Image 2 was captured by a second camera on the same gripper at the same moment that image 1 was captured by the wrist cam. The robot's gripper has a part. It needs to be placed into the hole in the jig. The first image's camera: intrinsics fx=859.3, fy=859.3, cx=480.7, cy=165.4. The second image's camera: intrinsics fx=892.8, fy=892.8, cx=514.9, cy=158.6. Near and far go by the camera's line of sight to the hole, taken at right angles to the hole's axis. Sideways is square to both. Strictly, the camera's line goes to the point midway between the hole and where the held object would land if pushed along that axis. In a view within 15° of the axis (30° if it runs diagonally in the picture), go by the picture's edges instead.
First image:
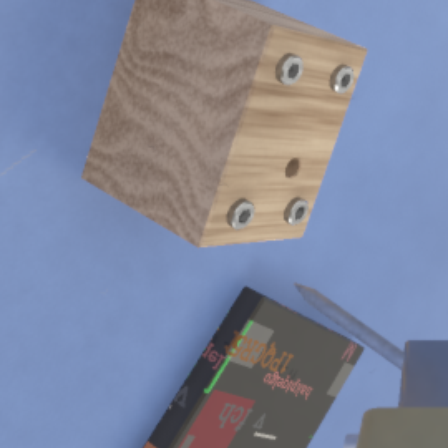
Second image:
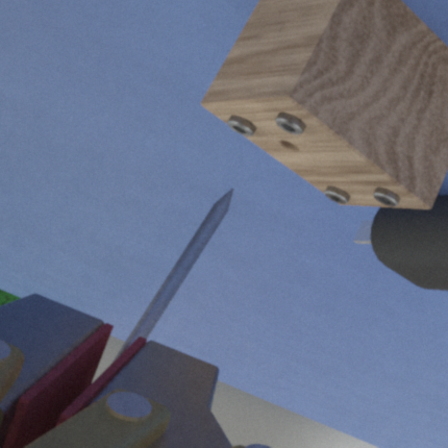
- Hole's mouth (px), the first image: (293, 168)
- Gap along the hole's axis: 14.6 mm
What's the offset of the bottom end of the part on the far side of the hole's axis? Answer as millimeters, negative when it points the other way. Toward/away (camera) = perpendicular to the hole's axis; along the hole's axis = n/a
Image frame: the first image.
-6.8
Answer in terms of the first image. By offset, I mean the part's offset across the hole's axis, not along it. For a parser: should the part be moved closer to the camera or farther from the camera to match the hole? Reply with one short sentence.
It should be moved farther from the camera.
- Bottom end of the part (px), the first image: (294, 283)
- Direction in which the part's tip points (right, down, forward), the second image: [0.38, -0.81, 0.45]
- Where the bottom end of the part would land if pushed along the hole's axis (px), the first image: (220, 240)
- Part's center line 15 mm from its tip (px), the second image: (174, 280)
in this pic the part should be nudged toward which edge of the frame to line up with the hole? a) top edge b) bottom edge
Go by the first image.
a
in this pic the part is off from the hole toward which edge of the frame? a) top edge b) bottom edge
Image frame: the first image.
b
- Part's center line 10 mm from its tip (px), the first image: (347, 321)
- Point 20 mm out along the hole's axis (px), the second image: (233, 254)
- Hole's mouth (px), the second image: (288, 146)
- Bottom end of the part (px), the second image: (233, 188)
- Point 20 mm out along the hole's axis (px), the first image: (394, 219)
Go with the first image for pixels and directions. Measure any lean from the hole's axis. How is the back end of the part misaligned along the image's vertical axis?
Tilted down
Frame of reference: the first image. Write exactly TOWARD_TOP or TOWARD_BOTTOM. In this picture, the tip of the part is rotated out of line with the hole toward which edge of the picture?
TOWARD_TOP
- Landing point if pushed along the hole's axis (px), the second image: (278, 103)
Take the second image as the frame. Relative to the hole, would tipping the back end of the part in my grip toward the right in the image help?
Yes
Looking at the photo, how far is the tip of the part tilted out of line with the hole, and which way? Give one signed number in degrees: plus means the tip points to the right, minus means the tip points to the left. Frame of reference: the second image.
4°
